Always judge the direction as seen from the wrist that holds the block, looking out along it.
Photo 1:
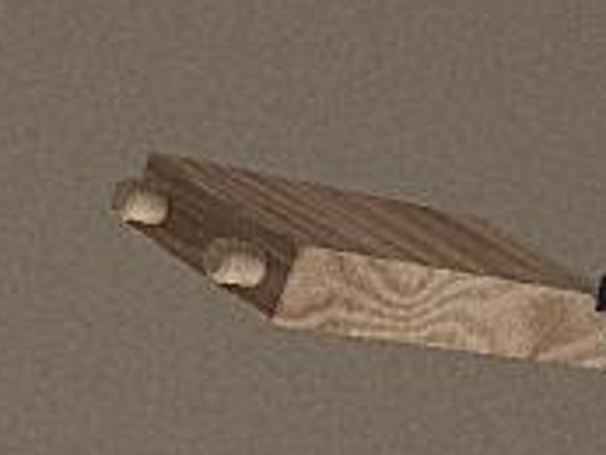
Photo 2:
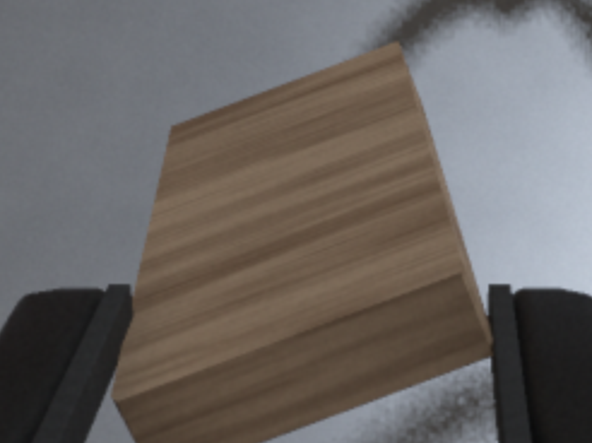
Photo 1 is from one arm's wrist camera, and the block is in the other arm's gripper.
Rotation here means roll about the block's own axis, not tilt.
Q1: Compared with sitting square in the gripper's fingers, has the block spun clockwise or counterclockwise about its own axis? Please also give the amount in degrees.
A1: Counterclockwise, 20°
